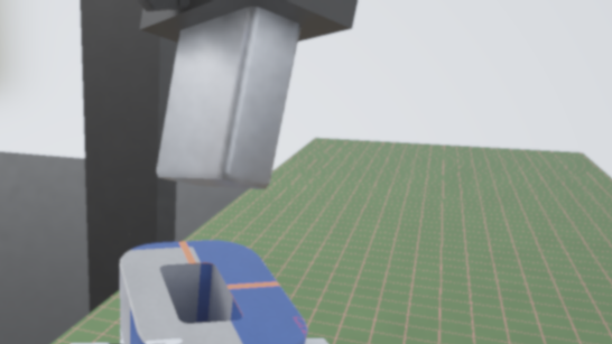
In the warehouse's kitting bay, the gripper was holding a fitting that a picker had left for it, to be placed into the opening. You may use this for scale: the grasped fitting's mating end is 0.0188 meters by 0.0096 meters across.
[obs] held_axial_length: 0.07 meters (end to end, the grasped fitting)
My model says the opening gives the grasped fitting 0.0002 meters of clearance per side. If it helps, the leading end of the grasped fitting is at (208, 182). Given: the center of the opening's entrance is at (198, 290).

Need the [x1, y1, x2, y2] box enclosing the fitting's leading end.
[155, 176, 269, 189]

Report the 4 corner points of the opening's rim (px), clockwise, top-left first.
(157, 265), (213, 261), (245, 319), (180, 324)

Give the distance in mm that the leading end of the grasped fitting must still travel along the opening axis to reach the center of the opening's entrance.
16.1 mm

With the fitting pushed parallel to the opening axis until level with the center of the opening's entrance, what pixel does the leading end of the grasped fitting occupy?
(202, 273)

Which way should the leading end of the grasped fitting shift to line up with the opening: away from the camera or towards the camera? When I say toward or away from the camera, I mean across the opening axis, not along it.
Towards

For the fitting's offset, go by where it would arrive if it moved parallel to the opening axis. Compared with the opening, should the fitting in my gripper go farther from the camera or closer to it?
It should go closer to the camera.

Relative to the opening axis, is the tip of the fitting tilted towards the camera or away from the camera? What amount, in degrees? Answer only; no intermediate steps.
Towards, 24°

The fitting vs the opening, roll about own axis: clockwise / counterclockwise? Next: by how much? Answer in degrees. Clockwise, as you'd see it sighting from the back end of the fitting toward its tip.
Counterclockwise, 19°
